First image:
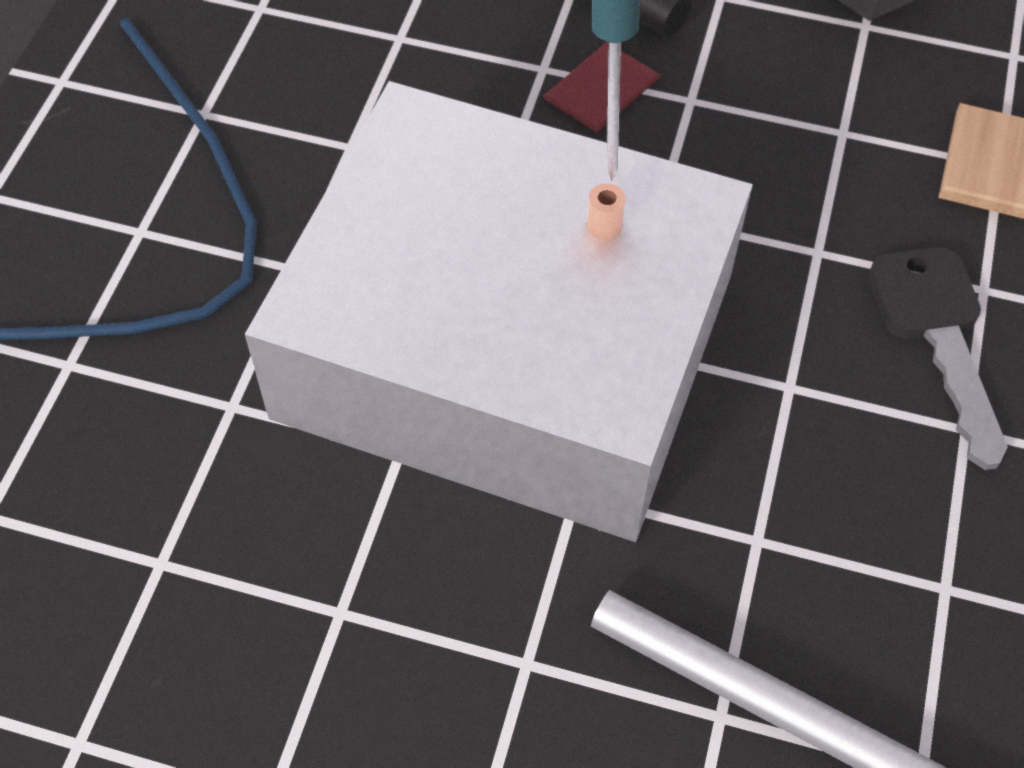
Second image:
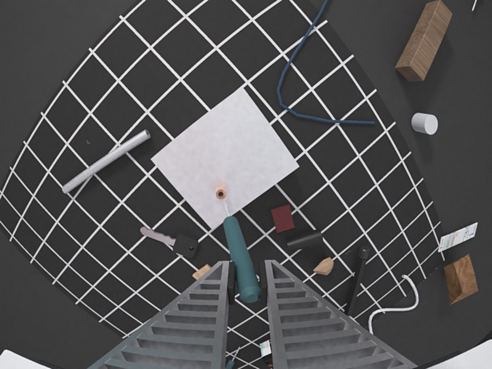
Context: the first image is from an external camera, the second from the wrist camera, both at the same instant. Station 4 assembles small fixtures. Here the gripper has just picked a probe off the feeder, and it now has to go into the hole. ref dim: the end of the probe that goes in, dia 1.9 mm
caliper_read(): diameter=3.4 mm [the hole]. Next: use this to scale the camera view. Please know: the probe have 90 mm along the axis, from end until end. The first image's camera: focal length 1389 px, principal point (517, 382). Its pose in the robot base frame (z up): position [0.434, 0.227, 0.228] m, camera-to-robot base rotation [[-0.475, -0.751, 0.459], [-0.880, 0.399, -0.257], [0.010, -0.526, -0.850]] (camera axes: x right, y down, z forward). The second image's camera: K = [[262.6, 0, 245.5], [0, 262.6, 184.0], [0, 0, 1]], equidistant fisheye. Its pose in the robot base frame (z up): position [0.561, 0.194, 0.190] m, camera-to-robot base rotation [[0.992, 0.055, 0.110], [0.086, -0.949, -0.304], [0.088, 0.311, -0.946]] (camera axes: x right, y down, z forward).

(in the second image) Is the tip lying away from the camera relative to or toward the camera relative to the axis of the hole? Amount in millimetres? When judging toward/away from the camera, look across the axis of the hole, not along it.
away, 2 mm

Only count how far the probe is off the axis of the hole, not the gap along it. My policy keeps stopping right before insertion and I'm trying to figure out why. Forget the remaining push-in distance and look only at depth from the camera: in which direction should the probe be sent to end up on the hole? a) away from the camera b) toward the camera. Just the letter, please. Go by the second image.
b

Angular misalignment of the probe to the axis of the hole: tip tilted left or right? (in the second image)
left
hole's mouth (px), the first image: (607, 197)
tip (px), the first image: (611, 180)
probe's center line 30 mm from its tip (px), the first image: (614, 47)
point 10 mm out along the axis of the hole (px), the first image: (611, 160)
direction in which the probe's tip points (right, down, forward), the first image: [0.04, 0.59, 0.81]
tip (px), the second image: (223, 198)
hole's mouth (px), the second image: (220, 194)
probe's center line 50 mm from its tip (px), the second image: (234, 238)
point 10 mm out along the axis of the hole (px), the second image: (220, 200)
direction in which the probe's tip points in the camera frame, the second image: [-0.18, -0.31, 0.94]
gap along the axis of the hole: 2 mm
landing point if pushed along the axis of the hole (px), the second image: (223, 197)
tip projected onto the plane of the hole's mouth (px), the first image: (611, 186)
